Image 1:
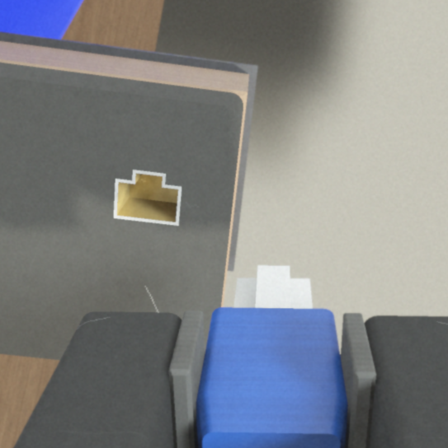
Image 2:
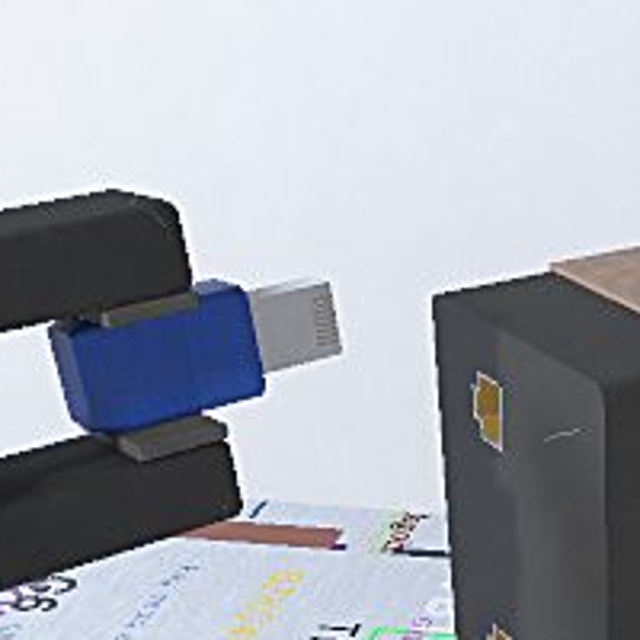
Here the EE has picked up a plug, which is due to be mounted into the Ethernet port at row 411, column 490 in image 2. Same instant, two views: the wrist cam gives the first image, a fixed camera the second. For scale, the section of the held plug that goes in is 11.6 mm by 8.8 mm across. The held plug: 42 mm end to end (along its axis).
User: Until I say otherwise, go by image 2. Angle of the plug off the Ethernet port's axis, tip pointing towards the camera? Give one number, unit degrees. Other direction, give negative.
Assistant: -4

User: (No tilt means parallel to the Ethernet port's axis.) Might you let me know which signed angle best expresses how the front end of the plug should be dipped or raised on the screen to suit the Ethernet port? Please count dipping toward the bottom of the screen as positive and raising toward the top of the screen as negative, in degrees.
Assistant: +3°

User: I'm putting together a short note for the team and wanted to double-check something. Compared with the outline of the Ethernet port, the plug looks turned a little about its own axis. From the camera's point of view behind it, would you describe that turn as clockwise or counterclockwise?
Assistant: Counterclockwise

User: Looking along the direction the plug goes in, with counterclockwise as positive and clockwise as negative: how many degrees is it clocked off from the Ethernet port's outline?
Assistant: 7°

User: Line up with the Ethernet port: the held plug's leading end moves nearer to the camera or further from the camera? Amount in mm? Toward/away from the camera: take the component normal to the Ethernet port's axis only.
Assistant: 13.7 mm further

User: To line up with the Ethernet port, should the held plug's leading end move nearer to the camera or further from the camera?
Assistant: further

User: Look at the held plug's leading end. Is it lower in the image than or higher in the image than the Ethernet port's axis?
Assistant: higher

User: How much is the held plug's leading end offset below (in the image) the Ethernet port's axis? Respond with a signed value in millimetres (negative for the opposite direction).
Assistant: -21.6

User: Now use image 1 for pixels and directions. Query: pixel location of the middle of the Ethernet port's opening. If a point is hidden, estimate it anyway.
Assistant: [147, 202]

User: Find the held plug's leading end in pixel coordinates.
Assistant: [273, 296]

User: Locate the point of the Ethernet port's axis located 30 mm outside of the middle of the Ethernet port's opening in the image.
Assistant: [120, 249]

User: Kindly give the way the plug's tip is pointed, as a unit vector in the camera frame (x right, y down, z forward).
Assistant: [0.02, -0.45, 0.89]

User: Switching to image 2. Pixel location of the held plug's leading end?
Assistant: [327, 314]

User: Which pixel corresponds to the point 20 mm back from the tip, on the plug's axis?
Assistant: [211, 343]

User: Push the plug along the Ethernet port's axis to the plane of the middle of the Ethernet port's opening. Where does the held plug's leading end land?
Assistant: [496, 281]

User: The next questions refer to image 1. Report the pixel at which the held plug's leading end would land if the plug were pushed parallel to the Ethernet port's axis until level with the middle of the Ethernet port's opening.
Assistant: [269, 238]
